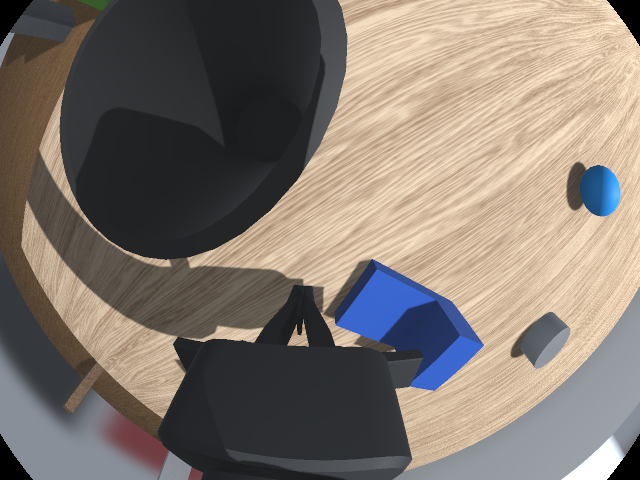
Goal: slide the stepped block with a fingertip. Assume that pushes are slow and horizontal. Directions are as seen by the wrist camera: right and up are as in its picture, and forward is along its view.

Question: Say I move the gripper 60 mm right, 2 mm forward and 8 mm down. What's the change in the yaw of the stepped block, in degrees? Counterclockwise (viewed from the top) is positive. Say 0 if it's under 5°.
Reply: -10

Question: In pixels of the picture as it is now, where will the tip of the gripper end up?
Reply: [396, 303]

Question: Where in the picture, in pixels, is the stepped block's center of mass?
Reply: [417, 329]

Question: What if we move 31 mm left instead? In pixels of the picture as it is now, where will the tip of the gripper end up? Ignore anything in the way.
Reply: [253, 293]

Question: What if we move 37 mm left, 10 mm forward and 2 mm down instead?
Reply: [249, 292]

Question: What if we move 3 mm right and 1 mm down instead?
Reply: [308, 296]
